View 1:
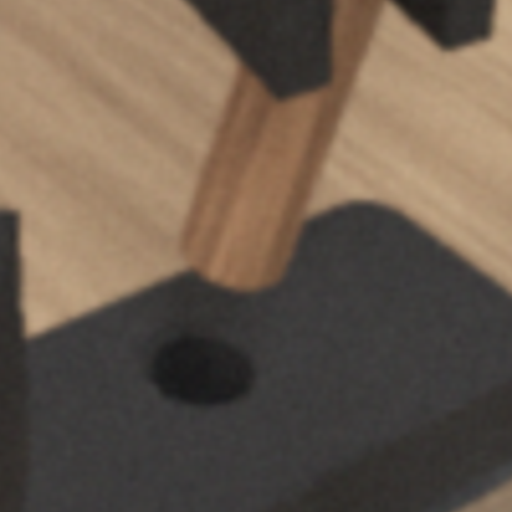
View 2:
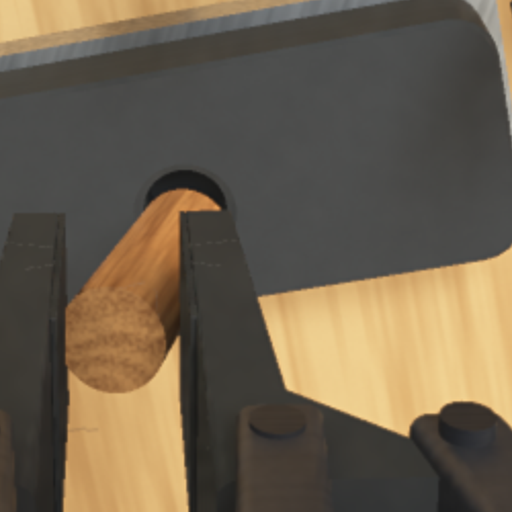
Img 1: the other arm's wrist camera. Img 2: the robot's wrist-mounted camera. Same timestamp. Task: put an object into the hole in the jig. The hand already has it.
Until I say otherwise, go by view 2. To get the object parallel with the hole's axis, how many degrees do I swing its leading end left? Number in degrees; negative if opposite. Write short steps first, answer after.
Leading end at (184, 233)
30 mm back along its center line: (132, 309)
If it were straight, that would be at (177, 342)
The difference has a component of 46.7 px left
At about 8.84 px/mm, that's 46.7 / 8.84 = 5.3 mm
Its rear end leans asin(5.3 / 30) = 10° that way, so its leading end points right
Answer: 10
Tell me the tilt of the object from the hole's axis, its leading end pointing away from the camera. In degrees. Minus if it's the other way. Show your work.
Leading end at (184, 233)
30 mm back along its center line: (132, 309)
If it were straight, that would be at (177, 342)
The difference has a component of 27.1 px towards the camera
At about 8.03 px/mm, that's 27.1 / 8.03 = 3.4 mm
Its rear end leans asin(3.4 / 30) = 7° that way, so its leading end points away from the camera
Answer: 7
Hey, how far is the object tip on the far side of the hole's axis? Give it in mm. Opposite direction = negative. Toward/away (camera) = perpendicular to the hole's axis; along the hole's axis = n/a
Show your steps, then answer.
View 2: leading end at (184, 233), hole at (185, 212)
View 1: leading end at (232, 251), hole at (202, 361)
Let g be the gap along the axis, d the offset away from view 2's camera, and s the offset to the right in view 2
s ≈ 0.1 mm
In view 2 it looks 2.7 mm out along the axis: 0.4 g + 0.92 d = 2.7
In view 1 it looks 11.7 mm out along the axis: 0.77 g + 0.57 d - 0.28 s = 11.7
Solving: g = 19.3 mm, d = -5.4 mm
Answer: -5.4
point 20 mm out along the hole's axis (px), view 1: (214, 216)
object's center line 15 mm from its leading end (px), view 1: (272, 141)
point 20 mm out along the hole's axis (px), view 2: (180, 273)
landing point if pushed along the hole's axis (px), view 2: (188, 178)
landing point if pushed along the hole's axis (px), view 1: (220, 391)
